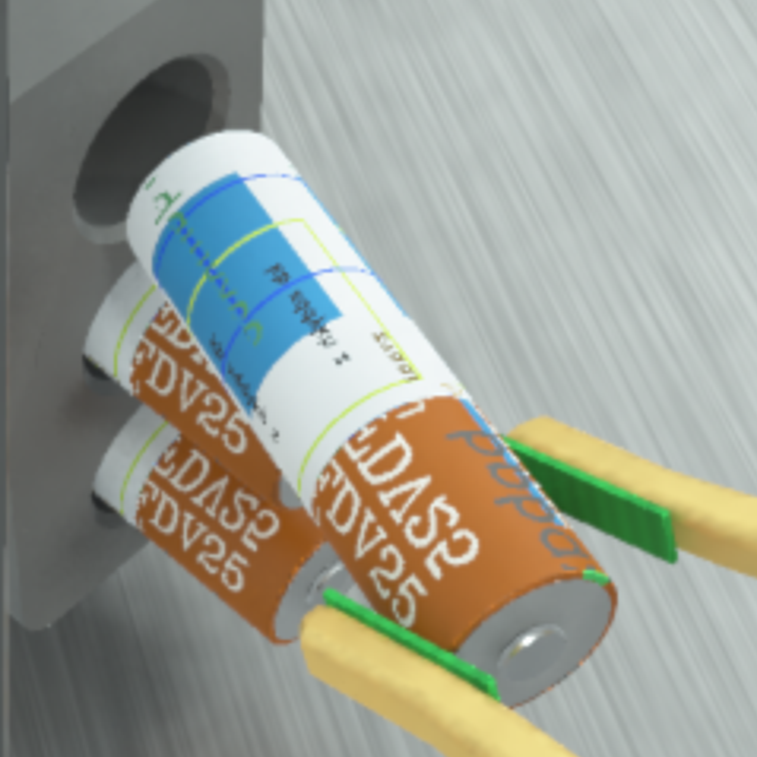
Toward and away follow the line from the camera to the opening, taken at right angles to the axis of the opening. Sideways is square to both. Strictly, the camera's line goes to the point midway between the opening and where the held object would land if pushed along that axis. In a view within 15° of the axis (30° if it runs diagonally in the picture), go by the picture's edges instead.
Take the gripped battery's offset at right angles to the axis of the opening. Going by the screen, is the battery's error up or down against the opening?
The error is down on the screen.
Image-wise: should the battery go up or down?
Up
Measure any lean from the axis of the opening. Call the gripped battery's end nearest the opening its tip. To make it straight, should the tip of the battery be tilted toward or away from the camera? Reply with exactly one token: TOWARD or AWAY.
TOWARD
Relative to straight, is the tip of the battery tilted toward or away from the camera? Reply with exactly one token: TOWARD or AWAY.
AWAY
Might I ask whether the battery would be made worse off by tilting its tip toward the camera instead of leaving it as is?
No
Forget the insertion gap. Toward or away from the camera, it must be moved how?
Away from the camera
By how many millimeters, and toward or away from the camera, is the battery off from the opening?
2.1 mm toward the camera.
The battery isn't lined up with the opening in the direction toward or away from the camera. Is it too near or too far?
Too near
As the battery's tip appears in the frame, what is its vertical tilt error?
Tip tilted up
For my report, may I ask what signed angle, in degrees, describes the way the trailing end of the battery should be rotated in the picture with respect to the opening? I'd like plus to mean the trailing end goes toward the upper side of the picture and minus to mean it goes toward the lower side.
+14°
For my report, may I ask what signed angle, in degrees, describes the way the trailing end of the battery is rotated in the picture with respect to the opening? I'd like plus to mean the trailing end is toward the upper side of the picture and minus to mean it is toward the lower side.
-14°
